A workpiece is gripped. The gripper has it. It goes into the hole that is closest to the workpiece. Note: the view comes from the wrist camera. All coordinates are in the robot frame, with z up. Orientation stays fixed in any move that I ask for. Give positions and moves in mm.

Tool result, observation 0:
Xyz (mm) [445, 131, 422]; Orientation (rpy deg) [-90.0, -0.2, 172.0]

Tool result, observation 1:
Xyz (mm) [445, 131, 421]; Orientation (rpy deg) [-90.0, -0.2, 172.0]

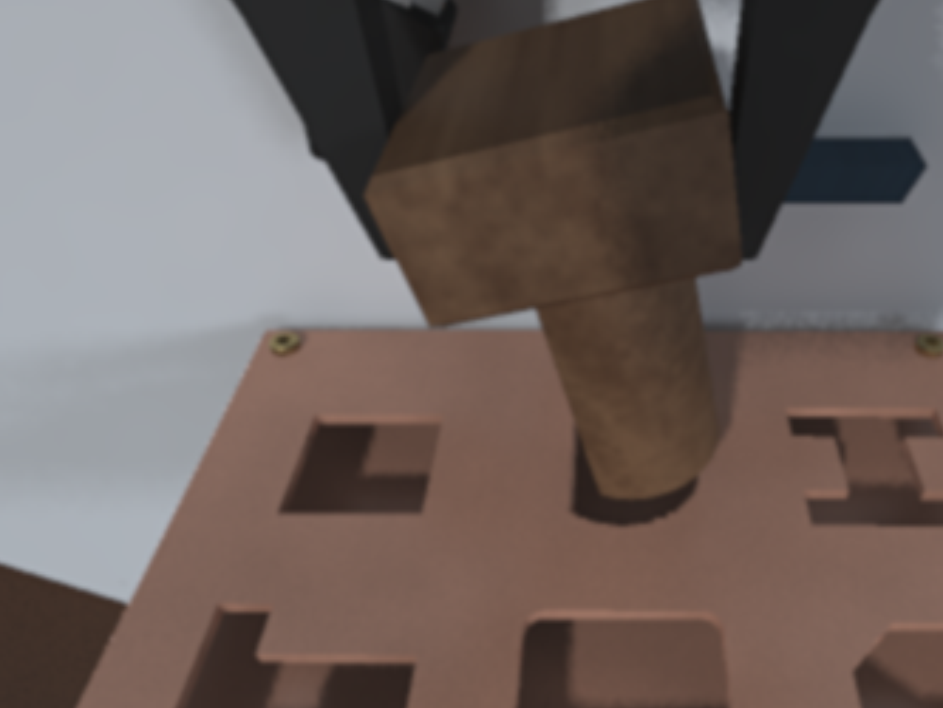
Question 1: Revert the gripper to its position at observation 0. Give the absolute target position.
[445, 131, 422]
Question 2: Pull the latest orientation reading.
[-90.0, -0.2, 172.0]
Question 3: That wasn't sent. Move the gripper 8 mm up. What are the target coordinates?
[445, 131, 429]
